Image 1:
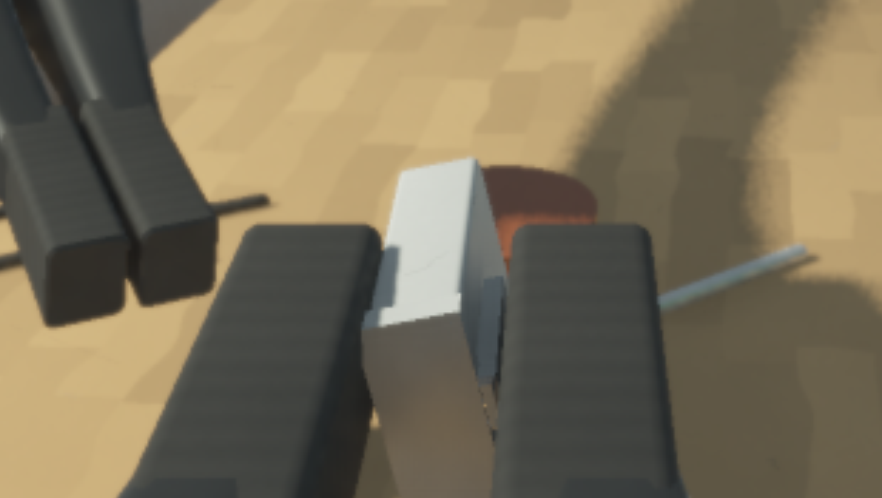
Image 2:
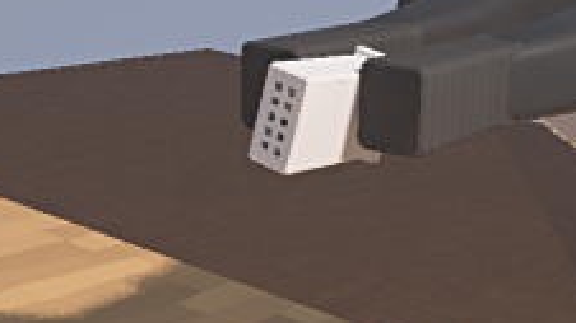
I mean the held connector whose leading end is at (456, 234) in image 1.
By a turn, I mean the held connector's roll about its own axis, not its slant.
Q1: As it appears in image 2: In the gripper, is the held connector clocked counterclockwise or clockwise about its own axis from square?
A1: Clockwise
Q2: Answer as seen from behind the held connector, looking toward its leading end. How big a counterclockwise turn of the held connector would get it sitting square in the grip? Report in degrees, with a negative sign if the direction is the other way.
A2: -12.2
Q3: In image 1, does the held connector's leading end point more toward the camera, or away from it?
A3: Away
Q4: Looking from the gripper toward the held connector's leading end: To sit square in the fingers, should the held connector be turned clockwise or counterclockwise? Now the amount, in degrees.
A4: Clockwise, 12.2°
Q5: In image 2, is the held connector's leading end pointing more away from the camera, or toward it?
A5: Toward
